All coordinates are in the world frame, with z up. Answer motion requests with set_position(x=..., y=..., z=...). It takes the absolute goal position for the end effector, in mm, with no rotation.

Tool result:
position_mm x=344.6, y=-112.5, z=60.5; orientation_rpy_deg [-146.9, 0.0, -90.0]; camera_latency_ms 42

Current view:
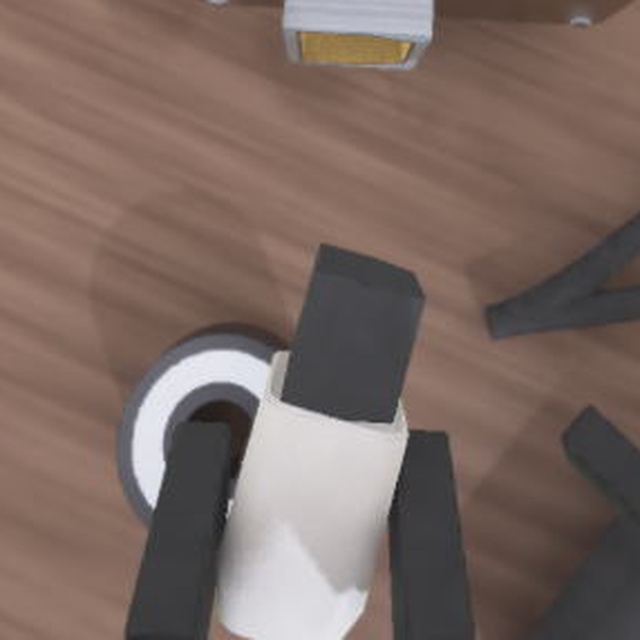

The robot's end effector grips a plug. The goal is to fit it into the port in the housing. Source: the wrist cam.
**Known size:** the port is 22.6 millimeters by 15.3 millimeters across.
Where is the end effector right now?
x=344.6, y=-112.5, z=60.5

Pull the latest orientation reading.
[-146.9, 0.0, -90.0]
